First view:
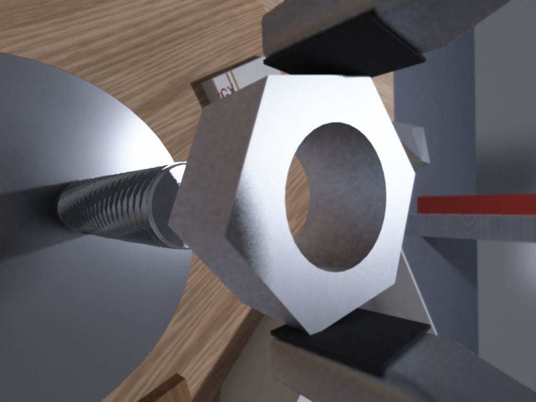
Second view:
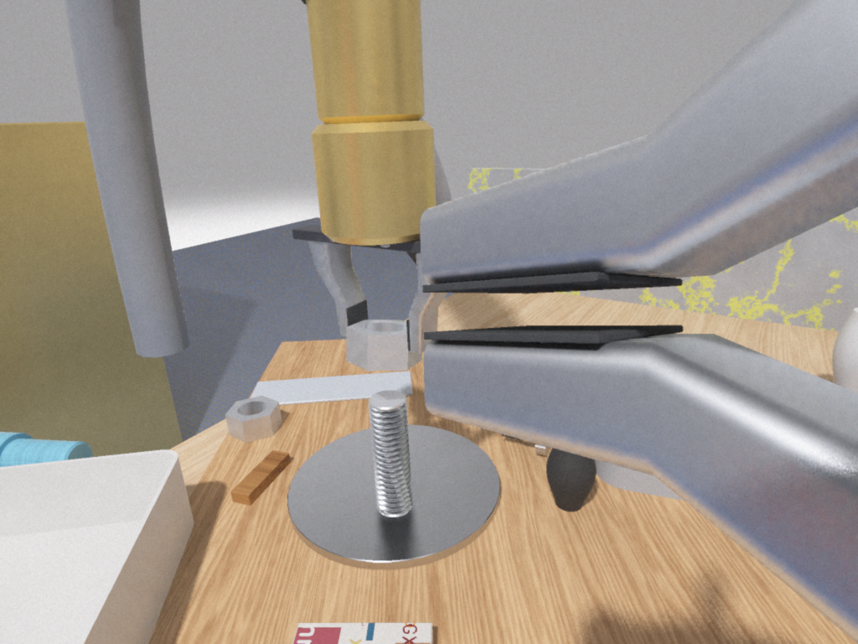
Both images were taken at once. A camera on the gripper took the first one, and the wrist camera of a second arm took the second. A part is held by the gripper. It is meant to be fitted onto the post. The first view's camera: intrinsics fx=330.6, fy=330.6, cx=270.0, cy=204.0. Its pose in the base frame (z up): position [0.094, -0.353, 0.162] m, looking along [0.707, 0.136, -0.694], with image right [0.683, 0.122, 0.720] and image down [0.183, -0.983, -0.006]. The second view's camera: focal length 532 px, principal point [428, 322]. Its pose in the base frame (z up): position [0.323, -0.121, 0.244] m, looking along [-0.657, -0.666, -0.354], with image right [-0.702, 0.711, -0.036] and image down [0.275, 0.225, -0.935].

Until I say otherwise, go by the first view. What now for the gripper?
Tilt the part's rear end 9° farther from the camera, pivoting on its leading end. Move the part 2 mm down in the image and 2 mm closer to the camera. Then guide it straight on.
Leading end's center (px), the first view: [268, 197]
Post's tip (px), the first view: [191, 206]
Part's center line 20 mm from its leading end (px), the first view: [340, 197]
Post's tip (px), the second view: [387, 398]
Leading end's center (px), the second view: [384, 360]
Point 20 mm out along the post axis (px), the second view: [385, 368]
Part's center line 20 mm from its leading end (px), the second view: [385, 327]
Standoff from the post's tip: 26 mm
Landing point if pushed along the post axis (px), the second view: [387, 400]
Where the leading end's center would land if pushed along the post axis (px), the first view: [197, 199]
